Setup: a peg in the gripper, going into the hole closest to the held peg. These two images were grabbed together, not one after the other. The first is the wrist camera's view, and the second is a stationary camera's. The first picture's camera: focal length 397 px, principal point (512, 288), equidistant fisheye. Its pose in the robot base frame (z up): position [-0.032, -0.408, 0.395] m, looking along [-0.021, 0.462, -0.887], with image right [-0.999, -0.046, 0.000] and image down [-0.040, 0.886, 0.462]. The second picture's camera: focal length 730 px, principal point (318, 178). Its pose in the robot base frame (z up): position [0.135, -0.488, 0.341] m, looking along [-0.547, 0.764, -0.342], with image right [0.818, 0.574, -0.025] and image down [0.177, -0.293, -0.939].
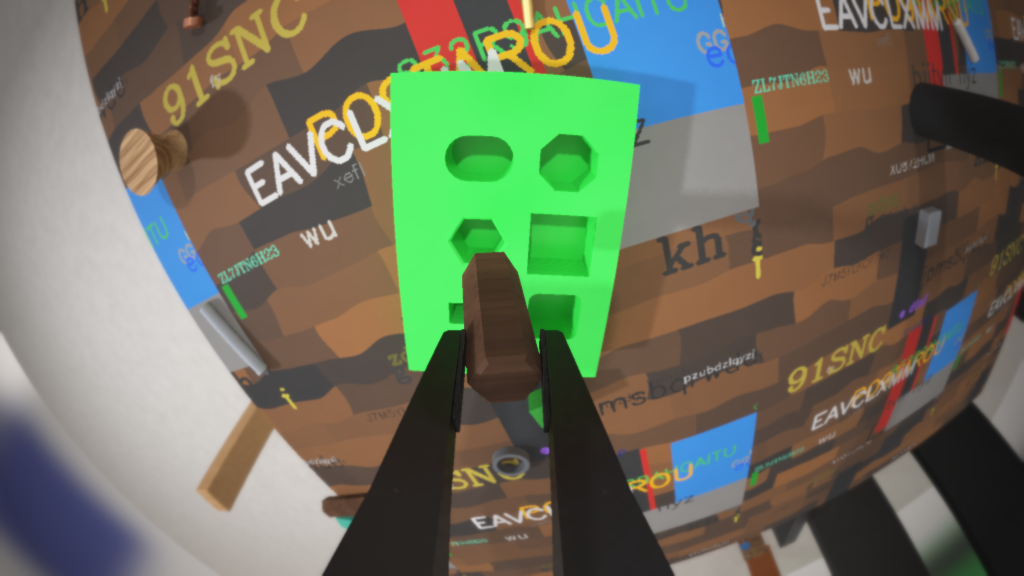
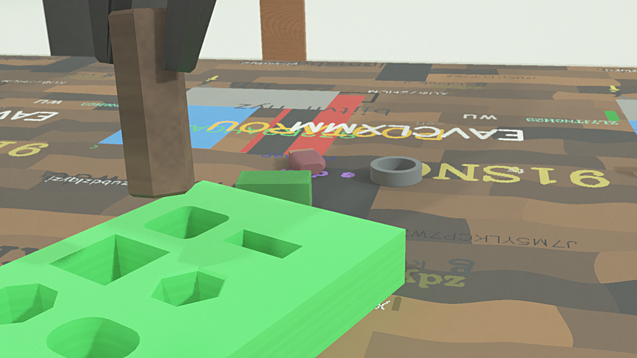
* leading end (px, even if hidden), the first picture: (489, 272)
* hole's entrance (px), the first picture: (477, 242)
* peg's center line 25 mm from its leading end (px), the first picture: (496, 313)
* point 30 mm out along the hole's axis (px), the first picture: (471, 271)
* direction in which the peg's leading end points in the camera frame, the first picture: [-0.13, -0.56, 0.82]
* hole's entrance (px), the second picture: (187, 285)
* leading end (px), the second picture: (162, 192)
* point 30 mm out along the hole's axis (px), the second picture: (179, 198)
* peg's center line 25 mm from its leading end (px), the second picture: (154, 111)
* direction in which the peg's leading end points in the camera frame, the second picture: [0.07, 0.98, 0.18]
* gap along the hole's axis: 30.4 mm
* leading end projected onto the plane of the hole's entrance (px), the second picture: (172, 280)
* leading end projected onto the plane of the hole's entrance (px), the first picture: (493, 242)

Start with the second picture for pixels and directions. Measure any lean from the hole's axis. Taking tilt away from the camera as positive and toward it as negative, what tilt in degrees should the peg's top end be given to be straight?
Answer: -10°

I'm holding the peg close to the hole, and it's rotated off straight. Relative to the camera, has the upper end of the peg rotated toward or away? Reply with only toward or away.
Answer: away

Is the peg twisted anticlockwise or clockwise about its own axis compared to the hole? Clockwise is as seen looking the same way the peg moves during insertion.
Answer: anticlockwise

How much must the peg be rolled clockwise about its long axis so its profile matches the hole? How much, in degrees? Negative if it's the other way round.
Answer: 3

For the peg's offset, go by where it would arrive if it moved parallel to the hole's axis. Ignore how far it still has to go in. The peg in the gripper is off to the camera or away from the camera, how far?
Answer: Away from the camera, 5.1 mm.

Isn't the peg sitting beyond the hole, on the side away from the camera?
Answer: Yes

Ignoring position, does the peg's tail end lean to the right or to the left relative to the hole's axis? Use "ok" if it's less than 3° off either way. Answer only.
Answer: ok

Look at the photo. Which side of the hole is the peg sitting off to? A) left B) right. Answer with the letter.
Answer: A

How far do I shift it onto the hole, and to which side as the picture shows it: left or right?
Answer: 4.8 mm to the right
